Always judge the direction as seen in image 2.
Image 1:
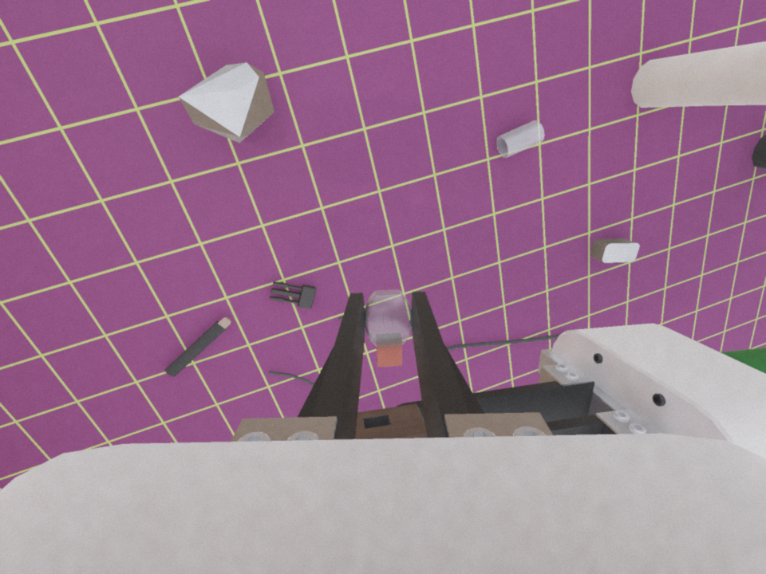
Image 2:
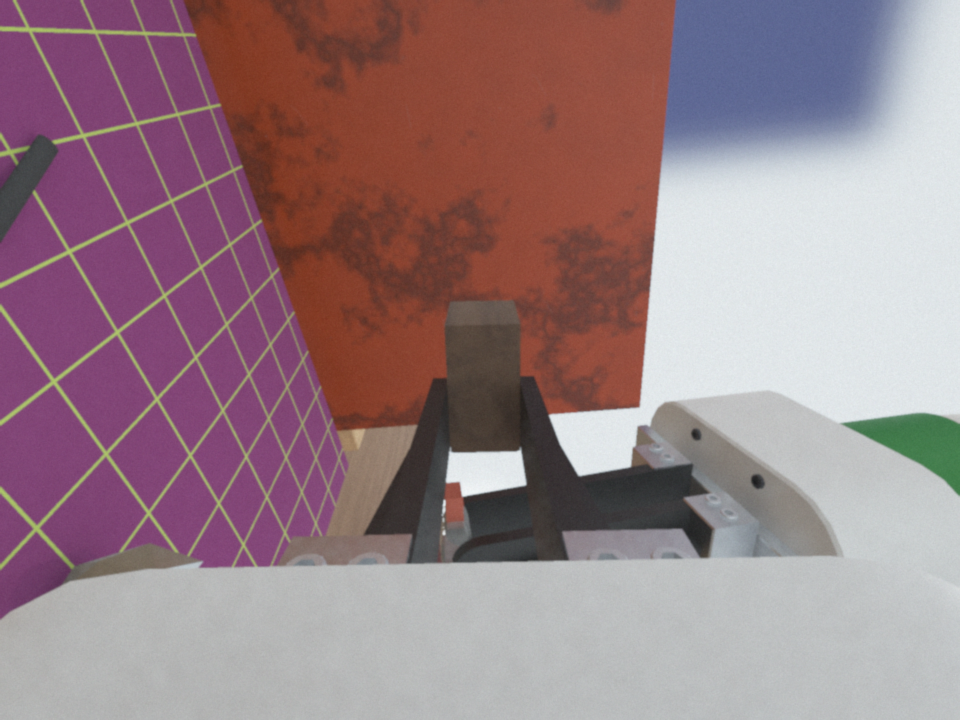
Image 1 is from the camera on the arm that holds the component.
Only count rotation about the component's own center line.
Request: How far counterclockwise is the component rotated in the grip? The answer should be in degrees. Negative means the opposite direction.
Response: -4
